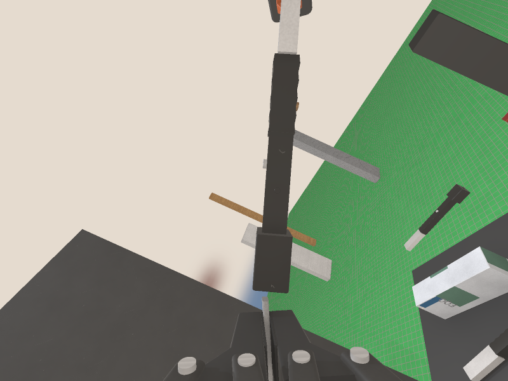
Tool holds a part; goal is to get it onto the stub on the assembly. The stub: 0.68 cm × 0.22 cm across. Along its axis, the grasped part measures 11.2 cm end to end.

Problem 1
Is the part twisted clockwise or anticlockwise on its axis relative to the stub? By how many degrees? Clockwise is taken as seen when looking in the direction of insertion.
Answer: 3° clockwise
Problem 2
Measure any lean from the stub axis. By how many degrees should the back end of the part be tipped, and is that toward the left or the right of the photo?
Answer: 7°, toward the left.
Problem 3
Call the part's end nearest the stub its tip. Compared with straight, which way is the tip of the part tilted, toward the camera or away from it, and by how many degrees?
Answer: Away from the camera, 8°
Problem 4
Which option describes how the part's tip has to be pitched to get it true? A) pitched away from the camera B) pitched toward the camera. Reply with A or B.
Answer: B
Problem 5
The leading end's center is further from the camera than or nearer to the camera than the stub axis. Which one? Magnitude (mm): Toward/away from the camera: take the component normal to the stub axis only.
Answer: 6.5 mm nearer
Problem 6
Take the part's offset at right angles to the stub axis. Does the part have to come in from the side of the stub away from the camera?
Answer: No
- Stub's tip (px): (265, 298)
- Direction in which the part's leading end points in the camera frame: [-0.07, 1.00, 0.01]
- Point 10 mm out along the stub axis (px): (263, 271)
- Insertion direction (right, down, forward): [0.05, 0.99, -0.14]
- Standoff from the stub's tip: 6.9 mm
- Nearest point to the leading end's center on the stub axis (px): (264, 279)
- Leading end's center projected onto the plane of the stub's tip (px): (270, 303)
